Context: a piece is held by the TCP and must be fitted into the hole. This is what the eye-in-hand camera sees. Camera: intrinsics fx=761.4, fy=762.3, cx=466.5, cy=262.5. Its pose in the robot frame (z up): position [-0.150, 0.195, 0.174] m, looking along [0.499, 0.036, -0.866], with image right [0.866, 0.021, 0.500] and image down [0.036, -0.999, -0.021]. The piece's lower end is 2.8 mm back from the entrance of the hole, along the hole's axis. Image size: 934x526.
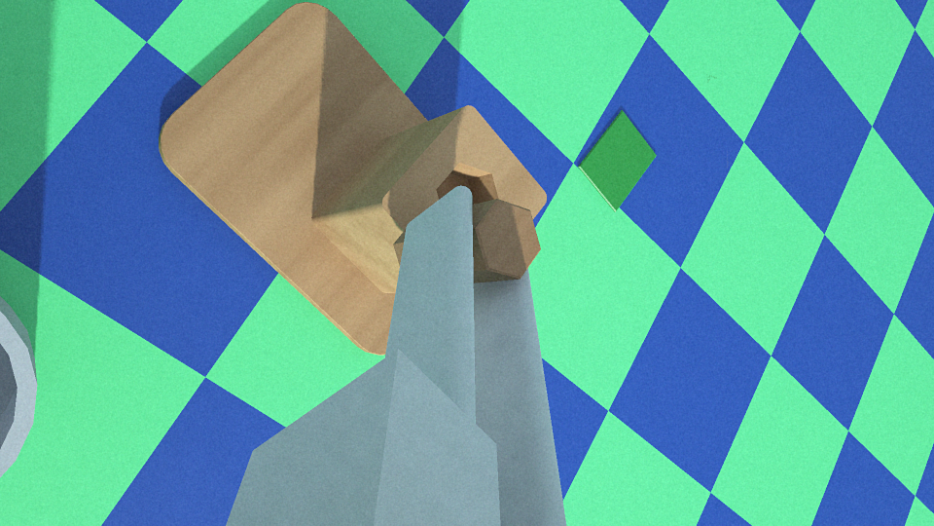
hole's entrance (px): (469,200)
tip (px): (422,253)
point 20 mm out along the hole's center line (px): (527,189)
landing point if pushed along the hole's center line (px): (416,253)
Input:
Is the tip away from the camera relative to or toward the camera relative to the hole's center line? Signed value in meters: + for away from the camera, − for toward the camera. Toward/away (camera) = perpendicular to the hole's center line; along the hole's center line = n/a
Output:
-0.0132
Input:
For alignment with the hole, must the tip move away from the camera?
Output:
yes
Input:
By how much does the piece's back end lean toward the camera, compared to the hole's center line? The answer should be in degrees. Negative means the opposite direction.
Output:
-4
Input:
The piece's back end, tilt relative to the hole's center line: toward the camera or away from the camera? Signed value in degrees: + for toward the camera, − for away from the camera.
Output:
-4
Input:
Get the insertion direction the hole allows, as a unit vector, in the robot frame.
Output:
[0.00, 0.00, -1.00]
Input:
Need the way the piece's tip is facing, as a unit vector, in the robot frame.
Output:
[-0.06, -0.05, -1.00]
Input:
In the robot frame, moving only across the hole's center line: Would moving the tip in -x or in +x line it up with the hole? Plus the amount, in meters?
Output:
+x, 0.0115 m
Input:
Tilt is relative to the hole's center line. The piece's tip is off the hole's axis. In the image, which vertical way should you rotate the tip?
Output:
Up
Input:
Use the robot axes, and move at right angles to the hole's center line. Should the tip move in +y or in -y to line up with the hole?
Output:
+y
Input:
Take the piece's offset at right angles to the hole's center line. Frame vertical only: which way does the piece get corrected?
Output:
Toward the top
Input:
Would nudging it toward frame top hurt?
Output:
No
